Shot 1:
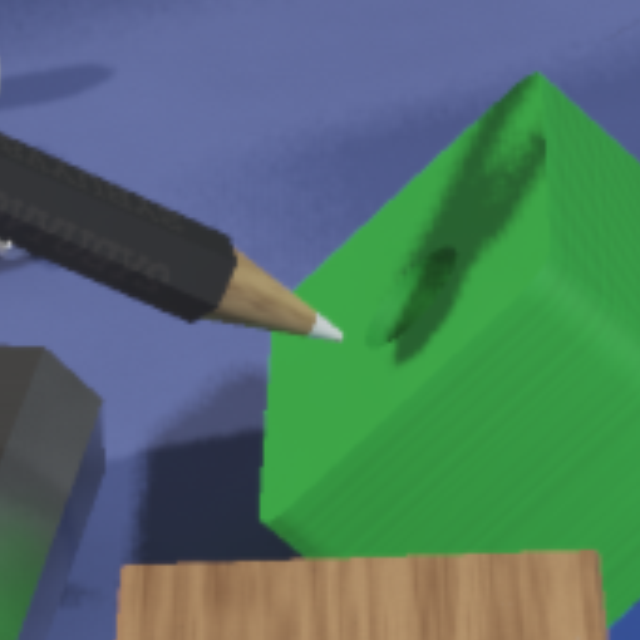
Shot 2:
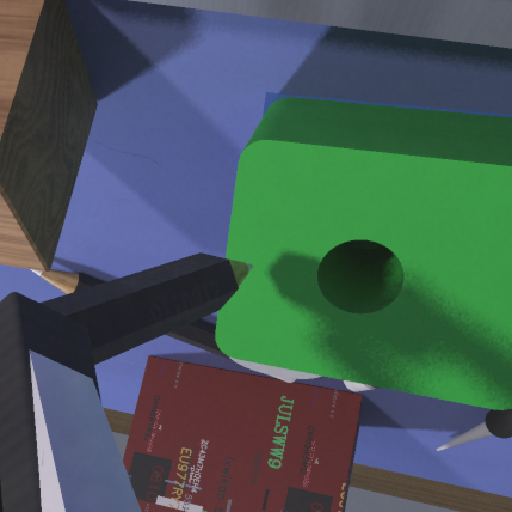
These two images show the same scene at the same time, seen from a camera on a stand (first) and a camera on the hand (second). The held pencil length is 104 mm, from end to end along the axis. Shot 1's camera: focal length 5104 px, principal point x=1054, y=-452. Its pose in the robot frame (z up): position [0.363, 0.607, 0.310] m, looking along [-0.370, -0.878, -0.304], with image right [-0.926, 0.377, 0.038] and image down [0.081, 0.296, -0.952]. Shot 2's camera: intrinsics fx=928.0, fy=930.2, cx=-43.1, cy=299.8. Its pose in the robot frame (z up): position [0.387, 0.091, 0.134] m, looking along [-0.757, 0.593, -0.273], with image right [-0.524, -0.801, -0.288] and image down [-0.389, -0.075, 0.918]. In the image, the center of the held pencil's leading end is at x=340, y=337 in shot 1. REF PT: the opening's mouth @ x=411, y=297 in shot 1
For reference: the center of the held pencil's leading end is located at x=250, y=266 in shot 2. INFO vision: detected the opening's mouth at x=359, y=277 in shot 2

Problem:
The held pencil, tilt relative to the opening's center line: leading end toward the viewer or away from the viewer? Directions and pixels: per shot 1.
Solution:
Away
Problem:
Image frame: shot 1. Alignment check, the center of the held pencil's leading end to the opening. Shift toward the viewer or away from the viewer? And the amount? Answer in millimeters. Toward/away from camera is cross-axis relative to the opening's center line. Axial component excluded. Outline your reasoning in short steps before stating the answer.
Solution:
Shot 1: leading end at x=340, y=337, opening at x=411, y=297
Shot 2: leading end at x=250, y=266, opening at x=359, y=277
Let g be the gap along the axis, d the offset away from shot 1's camera, and s the offset downward in shot 1
s ≈ 7.9 mm
In shot 1 it looks 2.7 mm out along the axis: 0.95 g + 0.31 d = 2.7
In shot 2 it looks -17.3 mm across the axis (right is positive): 0.96 d - 0.28 s = -17.3
Solving: g = 8.0 mm, d = -15.7 mm
So: Away, 15.7 mm
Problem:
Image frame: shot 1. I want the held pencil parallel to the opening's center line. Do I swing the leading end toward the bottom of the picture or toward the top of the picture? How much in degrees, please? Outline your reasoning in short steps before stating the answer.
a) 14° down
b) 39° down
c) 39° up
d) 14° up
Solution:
Leading end at x=340, y=337
30 mm back along its center line: x=95, y=228
If it were straight, that would be at x=125, y=151
The difference has a component of 77.0 px toward the bottom of the picture
At about 10.24 px/mm, that's 77.0 / 10.24 = 7.5 mm
Its rear end leans asin(7.5 / 30) = 14° that way, so its leading end points toward the top of the picture
So: a
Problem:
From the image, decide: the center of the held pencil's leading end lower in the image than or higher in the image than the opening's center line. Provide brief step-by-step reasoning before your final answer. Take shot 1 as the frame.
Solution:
Leading end at x=340, y=337, opening at x=411, y=297
Gap along the axis ≈ 7.9 mm
Pushed straight in, it lands at x=395, y=385
Its miss has a component of 76.9 px toward the bottom of the picture
Scale that way ≈ 9.78 px/mm
Offset = 76.9 / 9.78 = 7.9 mm
So: Lower
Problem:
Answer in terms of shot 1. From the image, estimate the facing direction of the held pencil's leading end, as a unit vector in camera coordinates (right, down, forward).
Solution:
[0.74, 0.44, 0.51]
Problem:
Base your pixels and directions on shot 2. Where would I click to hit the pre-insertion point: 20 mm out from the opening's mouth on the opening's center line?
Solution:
x=353, y=326
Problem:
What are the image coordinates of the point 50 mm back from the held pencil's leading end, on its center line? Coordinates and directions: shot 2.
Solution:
x=99, y=322
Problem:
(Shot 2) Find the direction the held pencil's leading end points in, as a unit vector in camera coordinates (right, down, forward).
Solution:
[0.63, -0.17, 0.76]
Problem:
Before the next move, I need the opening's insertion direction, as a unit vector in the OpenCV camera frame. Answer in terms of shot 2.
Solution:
[0.41, -0.39, 0.82]
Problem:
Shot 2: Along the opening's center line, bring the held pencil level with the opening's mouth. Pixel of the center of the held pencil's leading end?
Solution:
x=256, y=250
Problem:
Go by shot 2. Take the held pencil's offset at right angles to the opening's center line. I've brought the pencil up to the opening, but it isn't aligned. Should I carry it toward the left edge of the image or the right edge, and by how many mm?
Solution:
The right edge, 17.5 mm
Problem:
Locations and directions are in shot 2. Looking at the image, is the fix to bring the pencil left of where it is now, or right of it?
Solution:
The fix is to bring it right.
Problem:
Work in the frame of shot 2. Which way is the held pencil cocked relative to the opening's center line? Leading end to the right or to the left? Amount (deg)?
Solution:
Right, 16°
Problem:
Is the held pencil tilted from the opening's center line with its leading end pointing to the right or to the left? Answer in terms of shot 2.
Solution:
Right
